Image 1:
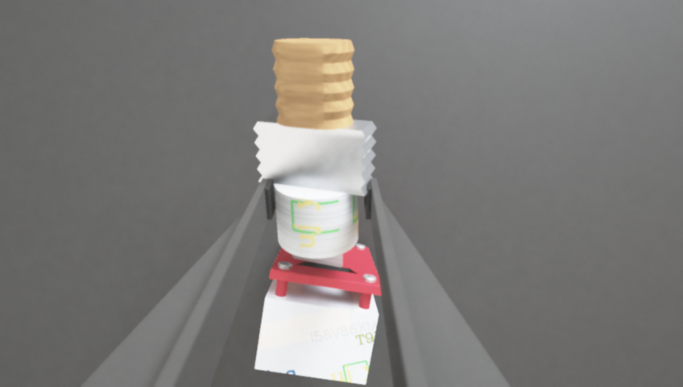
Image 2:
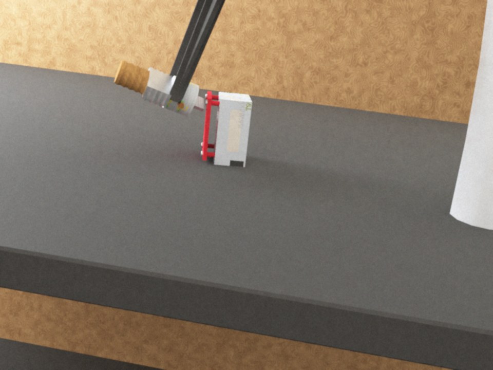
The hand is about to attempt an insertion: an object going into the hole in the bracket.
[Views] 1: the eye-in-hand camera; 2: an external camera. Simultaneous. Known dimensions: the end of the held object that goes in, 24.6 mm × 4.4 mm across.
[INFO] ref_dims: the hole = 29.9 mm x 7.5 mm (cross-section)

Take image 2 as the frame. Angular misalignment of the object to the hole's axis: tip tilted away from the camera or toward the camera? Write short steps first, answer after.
If it were straight, the object would be seen about 89° from end-on
It's seen about 77° from end-on
Its tail end leans 89 - 77 = 12° toward the camera, so its tip points away from the camera
Answer: away
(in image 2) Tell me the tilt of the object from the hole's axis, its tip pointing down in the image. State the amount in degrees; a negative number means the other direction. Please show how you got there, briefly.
Tip at (203, 105)
50 mm back along its center line: (159, 87)
If it were straight, that would be at (156, 100)
The difference has a component of 13.2 px up in the image
At about 0.96 px/mm, that's 13.2 / 0.96 = 13.8 mm
Its tail end leans asin(13.8 / 50) = 16° that way, so its tip points down in the image
Answer: 16
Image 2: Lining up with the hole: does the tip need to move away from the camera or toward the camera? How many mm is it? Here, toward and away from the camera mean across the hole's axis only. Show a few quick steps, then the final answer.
Image 2: tip at (203, 105), hole at (206, 108)
Image 1: tip at (318, 260), hole at (327, 267)
Let g be the gap along the axis, d the offset away from image 2's camera, and s the offset downward in image 2
s ≈ -3.3 mm
In image 2 it looks 3.8 mm out along the axis: 1.0 g + 0.02 d = 3.8
In image 1 it looks -4.3 mm across the axis (right is positive): 0.98 d - 0.21 s = -4.3
Solving: g = 3.9 mm, d = -5.1 mm
Answer: away, 5.1 mm
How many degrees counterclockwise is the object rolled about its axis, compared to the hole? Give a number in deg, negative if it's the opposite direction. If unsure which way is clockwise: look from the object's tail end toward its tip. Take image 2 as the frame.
-18
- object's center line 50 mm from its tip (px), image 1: (316, 157)
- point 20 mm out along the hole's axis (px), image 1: (334, 225)
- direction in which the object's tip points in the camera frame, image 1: [0.00, 0.91, 0.42]
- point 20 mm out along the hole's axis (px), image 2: (187, 107)
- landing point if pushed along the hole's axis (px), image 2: (206, 105)
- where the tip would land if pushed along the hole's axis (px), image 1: (317, 268)
